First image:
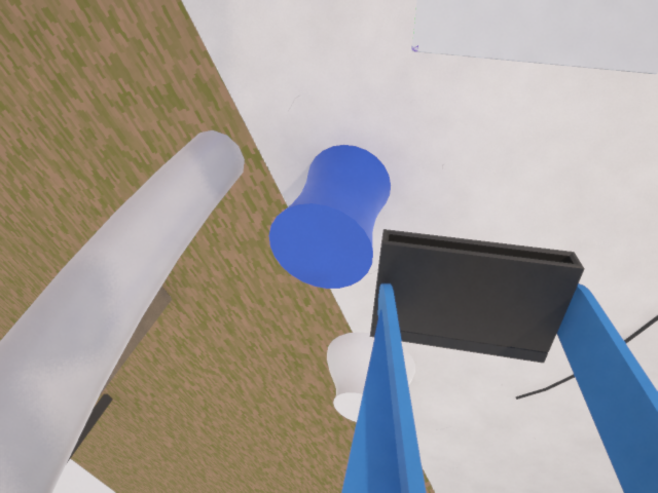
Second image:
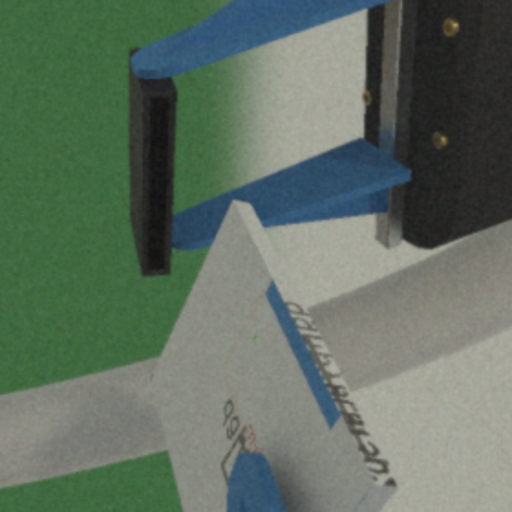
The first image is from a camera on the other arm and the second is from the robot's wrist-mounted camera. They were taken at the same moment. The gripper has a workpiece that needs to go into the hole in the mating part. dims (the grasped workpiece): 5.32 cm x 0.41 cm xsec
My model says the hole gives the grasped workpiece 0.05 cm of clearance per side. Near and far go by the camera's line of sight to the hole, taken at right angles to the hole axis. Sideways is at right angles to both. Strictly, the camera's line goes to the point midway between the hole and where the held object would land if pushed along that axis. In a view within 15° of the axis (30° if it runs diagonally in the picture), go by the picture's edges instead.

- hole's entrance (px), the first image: (478, 246)
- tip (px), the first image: (522, 60)
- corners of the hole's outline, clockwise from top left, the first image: (389, 232), (570, 253), (575, 262), (388, 240)
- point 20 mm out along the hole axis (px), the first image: (494, 185)
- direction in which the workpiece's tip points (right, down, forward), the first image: [-0.01, 0.83, 0.55]
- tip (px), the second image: (195, 298)
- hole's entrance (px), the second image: (158, 192)
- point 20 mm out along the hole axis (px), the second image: (167, 226)
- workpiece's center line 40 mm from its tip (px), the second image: (236, 413)
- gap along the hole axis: 52.3 mm
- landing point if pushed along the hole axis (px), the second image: (165, 197)
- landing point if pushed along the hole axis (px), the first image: (473, 249)
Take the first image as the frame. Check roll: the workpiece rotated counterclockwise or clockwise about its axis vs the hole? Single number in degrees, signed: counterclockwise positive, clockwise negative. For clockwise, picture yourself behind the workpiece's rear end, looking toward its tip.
-19.0
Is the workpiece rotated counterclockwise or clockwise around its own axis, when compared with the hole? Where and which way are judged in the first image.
clockwise
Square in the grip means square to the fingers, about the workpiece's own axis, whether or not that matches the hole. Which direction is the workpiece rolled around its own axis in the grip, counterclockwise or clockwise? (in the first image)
clockwise
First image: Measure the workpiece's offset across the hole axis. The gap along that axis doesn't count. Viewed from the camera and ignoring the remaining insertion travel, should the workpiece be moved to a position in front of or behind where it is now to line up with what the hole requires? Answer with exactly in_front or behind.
behind
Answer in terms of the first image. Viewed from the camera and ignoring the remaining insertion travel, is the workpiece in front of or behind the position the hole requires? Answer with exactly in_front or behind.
in_front
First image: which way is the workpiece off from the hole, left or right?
left
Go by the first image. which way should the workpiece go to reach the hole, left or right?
right
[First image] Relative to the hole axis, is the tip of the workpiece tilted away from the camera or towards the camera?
away
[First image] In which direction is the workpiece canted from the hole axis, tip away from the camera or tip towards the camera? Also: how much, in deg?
away, 2.6 degrees
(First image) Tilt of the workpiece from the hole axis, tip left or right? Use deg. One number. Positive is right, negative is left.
0.7
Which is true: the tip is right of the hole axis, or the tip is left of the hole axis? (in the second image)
right
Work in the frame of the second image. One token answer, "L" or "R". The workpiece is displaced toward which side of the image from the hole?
R
